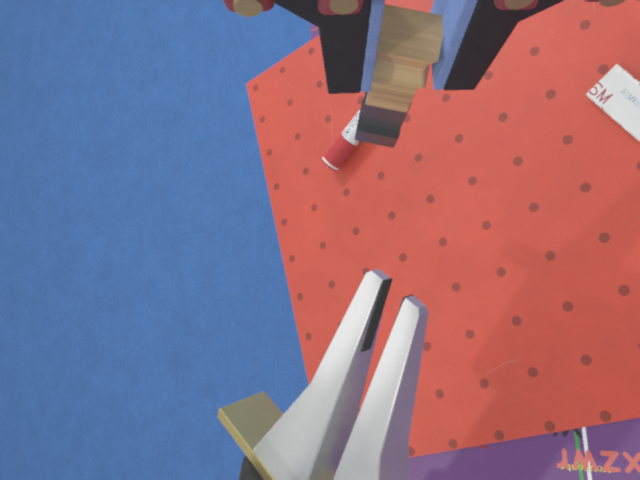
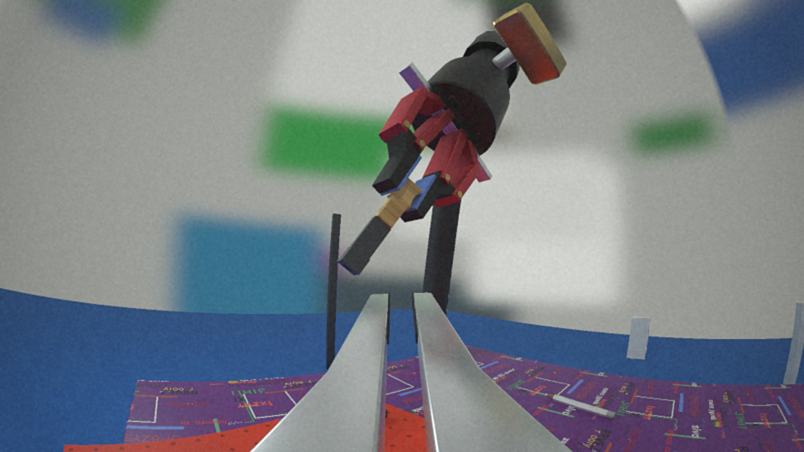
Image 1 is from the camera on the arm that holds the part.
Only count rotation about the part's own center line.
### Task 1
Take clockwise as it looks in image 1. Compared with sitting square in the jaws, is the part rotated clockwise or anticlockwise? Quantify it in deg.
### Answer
Clockwise, 13.4°
